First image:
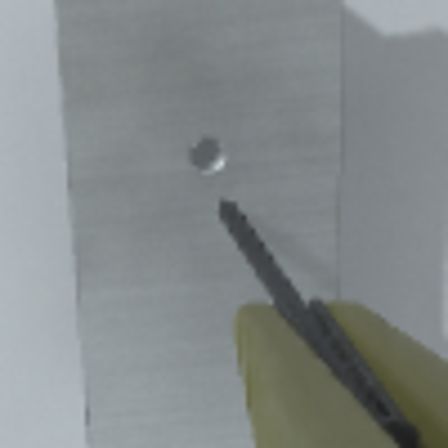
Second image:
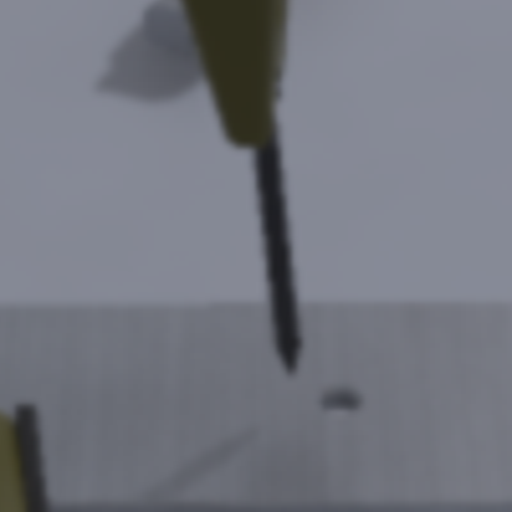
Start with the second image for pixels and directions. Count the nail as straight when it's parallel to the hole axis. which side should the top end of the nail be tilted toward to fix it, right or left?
right

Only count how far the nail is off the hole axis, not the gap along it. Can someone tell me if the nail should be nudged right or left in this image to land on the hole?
It should be nudged right.

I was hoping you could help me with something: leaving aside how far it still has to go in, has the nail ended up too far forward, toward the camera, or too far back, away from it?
forward

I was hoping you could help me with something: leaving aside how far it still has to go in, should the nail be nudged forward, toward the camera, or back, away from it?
back

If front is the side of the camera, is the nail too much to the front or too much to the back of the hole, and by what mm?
Too much to the front, 1 mm.

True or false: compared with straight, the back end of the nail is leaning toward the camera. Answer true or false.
true
